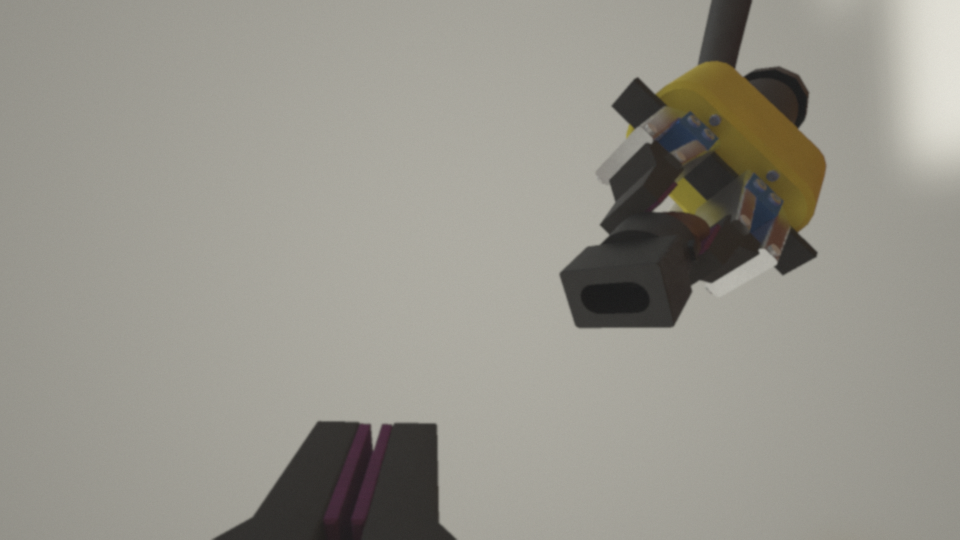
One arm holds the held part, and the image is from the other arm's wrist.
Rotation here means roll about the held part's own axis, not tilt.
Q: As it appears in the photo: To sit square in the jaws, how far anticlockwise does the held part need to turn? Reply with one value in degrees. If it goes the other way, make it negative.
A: 31
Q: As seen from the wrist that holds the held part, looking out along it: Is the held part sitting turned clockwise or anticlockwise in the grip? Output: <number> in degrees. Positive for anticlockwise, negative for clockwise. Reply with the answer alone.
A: 31
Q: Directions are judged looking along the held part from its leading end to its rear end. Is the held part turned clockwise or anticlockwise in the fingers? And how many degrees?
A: Clockwise, 31°
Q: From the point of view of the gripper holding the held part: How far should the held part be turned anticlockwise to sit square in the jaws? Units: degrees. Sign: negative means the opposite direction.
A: -31
